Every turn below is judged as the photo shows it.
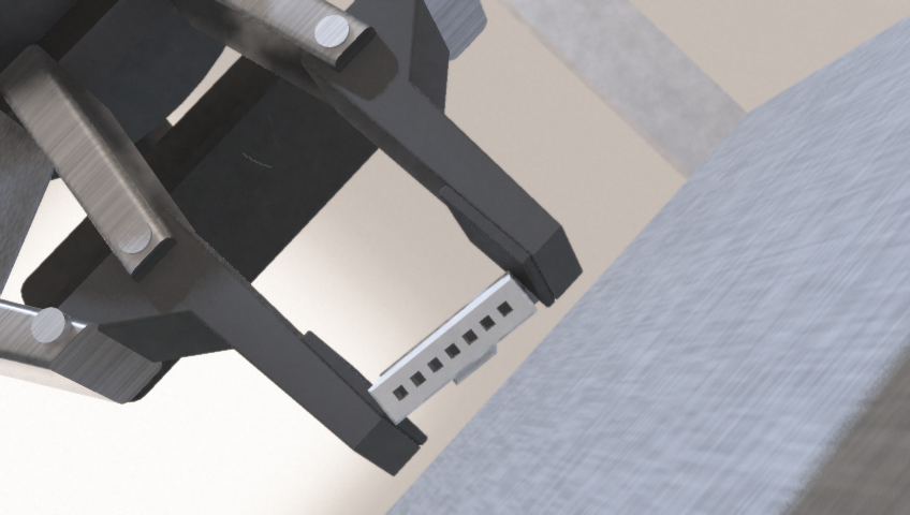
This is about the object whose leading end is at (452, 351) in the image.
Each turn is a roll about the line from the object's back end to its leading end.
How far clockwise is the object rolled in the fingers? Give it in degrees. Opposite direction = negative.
8
